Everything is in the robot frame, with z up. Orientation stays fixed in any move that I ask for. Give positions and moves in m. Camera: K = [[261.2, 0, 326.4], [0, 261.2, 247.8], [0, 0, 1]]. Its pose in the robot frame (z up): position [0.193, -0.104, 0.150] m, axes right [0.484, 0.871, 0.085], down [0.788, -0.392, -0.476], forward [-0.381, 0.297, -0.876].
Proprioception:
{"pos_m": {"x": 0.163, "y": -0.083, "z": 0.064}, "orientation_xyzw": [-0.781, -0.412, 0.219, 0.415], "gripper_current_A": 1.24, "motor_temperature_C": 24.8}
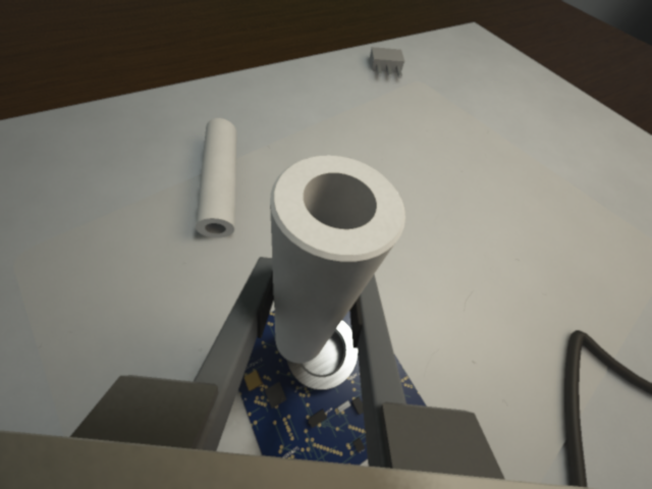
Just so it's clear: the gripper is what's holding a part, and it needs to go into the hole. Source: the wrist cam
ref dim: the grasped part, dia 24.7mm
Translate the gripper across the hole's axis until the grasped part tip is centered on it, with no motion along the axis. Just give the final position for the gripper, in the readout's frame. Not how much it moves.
{"x": 0.172, "y": -0.075, "z": 0.064}
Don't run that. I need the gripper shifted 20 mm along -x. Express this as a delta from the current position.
{"x": -0.020, "y": 0.000, "z": 0.000}
